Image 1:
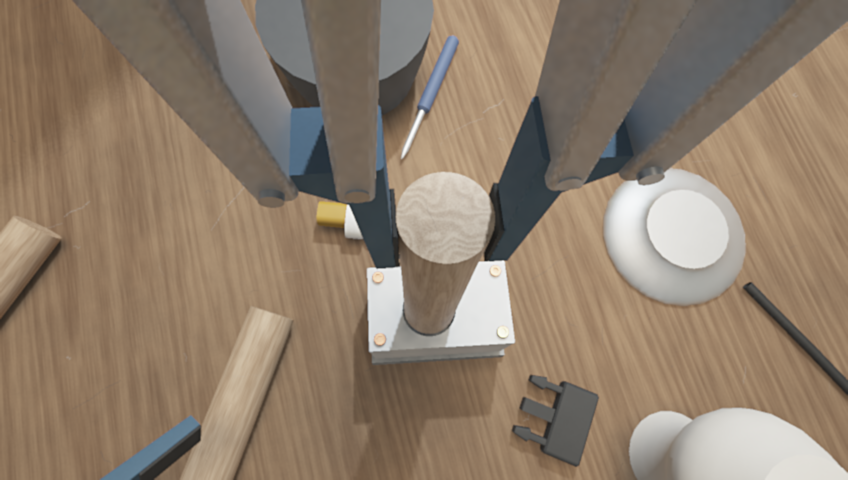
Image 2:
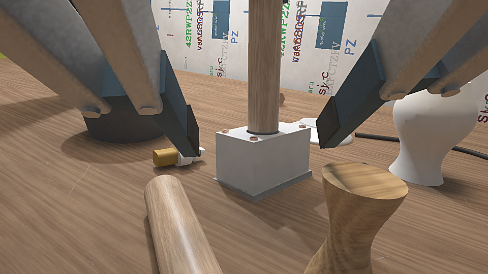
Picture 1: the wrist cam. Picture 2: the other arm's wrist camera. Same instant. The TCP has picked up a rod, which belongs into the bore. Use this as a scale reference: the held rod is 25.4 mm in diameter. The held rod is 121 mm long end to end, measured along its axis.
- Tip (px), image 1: [429, 308]
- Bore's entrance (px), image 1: [429, 309]
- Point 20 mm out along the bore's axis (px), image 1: [430, 300]
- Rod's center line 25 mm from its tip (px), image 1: [431, 297]
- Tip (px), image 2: [262, 129]
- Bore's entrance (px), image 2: [262, 131]
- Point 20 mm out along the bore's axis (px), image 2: [263, 107]
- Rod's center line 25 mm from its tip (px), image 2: [263, 98]
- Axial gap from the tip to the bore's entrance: 1.7 mm
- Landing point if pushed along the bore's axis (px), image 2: [262, 131]
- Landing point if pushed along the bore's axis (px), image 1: [429, 309]
